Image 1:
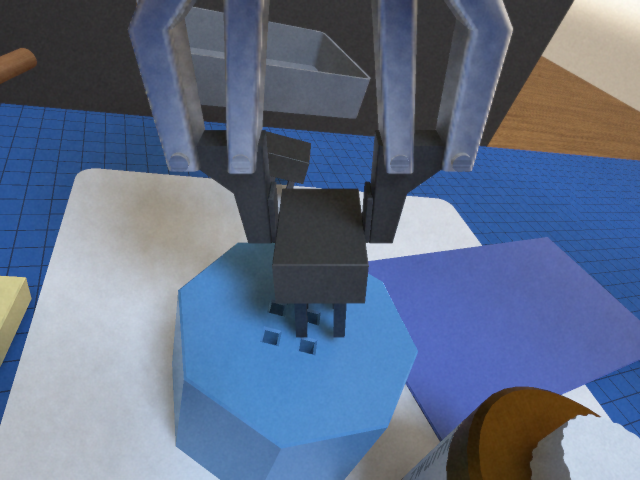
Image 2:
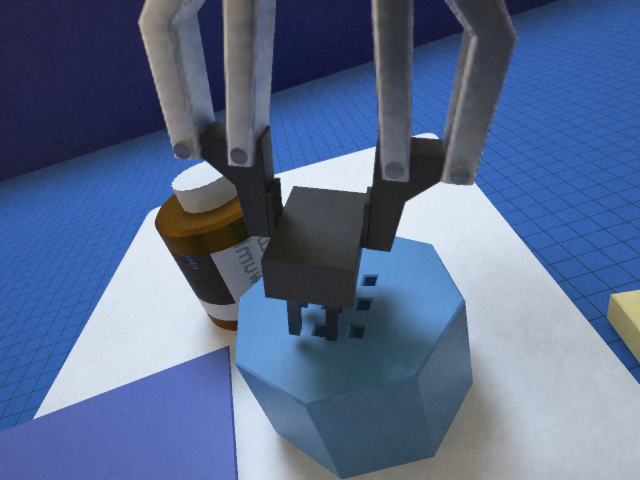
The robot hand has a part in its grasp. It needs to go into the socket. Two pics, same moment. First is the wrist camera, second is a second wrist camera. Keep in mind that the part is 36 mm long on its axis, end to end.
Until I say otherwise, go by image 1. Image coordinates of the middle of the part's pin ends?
(320, 305)
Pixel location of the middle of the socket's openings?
(294, 312)
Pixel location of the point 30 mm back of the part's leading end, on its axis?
(320, 238)
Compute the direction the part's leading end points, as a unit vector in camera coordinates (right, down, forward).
[0.00, 0.78, 0.63]
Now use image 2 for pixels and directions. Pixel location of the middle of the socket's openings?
(346, 303)
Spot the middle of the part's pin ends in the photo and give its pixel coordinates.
(320, 305)
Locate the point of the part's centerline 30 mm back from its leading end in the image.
(320, 239)
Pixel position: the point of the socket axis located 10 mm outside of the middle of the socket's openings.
(339, 282)
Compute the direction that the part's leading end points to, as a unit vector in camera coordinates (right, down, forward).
[0.00, 0.78, 0.63]
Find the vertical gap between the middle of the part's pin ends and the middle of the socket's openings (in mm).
2.5 mm
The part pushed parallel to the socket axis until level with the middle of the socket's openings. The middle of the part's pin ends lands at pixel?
(322, 311)
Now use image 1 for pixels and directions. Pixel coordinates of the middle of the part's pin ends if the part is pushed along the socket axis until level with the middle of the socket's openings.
(318, 309)
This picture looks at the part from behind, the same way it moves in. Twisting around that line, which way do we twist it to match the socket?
Clockwise.
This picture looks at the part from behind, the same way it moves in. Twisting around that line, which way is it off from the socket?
Counterclockwise.
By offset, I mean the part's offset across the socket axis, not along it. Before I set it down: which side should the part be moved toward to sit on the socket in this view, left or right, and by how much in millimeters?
Left, 7.4 millimeters
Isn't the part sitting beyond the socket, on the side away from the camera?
Yes
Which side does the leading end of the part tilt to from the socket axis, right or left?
Right
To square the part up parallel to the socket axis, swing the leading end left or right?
Left
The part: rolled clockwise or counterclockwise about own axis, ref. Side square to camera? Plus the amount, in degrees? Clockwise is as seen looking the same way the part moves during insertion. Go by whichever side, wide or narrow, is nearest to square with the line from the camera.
0 degrees
